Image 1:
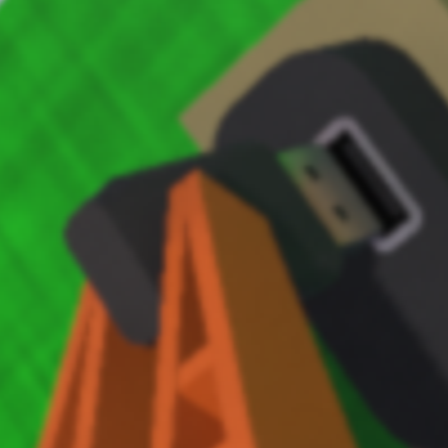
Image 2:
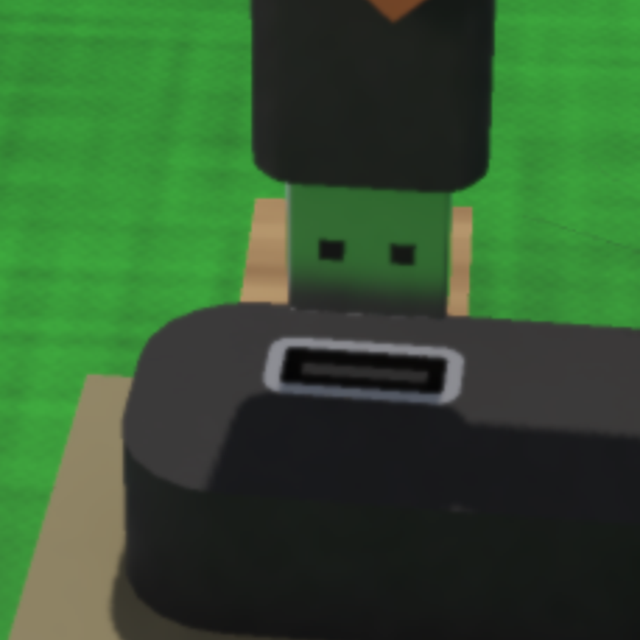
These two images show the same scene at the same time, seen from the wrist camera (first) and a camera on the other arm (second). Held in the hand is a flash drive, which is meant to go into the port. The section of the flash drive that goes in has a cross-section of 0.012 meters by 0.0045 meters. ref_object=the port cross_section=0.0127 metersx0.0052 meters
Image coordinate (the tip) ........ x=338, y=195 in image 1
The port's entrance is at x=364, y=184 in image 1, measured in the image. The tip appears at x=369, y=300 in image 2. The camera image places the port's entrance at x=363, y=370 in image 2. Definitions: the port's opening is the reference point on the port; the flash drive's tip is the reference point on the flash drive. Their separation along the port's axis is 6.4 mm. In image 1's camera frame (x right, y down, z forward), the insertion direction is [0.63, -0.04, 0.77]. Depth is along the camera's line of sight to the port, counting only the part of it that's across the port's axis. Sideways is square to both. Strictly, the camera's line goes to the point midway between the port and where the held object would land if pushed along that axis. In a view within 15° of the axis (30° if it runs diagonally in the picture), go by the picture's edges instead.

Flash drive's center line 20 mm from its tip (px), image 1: x=242, y=229
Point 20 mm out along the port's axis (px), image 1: x=274, y=216
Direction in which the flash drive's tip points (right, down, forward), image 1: [0.63, -0.03, 0.77]
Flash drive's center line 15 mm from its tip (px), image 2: x=371, y=127
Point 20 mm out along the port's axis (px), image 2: x=369, y=145
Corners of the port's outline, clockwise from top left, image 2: x=286, y=346, x=448, y=357, x=443, y=395, x=278, y=383
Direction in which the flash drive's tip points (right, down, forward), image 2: [-0.01, 0.81, 0.58]
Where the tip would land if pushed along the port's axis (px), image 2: x=367, y=370
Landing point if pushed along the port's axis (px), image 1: x=365, y=185
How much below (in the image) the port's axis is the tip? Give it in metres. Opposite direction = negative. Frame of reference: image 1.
0.0002
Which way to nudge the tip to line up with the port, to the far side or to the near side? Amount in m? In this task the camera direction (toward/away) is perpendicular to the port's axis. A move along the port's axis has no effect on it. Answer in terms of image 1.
0.0001 m to the far side
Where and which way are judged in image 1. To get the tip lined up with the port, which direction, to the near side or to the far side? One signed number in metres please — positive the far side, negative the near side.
0.0001
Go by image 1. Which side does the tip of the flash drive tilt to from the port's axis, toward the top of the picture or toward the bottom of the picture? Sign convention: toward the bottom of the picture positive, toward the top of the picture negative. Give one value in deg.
0
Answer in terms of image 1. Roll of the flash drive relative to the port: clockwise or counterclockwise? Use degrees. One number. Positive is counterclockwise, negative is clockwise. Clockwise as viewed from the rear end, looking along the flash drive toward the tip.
0
